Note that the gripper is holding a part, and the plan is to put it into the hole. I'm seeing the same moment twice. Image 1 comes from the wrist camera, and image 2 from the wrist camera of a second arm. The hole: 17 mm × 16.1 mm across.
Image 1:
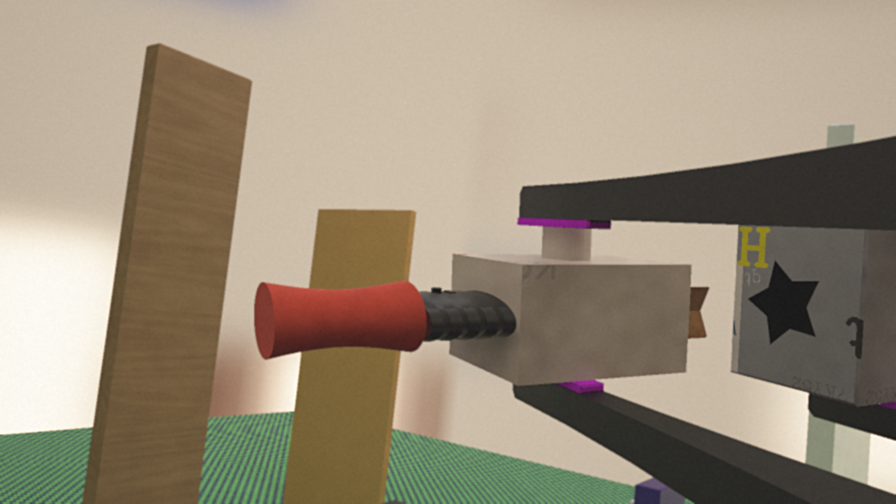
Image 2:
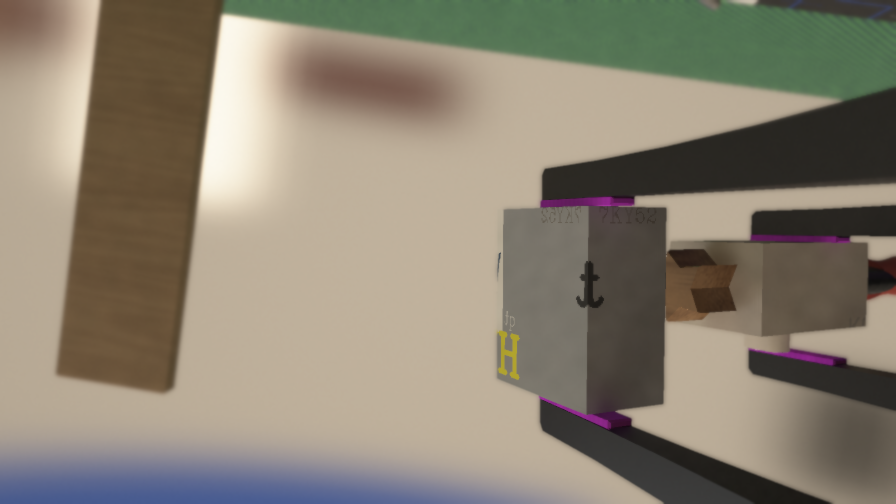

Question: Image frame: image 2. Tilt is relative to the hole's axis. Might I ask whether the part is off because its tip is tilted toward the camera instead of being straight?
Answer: Yes
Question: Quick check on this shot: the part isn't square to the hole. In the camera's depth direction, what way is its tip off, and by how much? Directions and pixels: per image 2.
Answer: Toward the camera, 1.6°
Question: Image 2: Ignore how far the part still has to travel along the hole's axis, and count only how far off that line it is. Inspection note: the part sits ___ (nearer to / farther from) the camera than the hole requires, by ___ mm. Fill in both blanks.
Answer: Farther from, 4.9 mm
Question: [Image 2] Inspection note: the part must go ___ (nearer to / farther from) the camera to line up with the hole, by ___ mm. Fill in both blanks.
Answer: Nearer to, 4.9 mm
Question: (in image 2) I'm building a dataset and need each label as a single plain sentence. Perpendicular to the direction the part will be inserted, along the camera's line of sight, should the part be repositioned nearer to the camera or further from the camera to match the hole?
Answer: It should be repositioned nearer to the camera.
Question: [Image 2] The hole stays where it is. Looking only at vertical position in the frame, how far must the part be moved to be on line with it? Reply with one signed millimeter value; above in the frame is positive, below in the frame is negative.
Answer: -1.3 mm
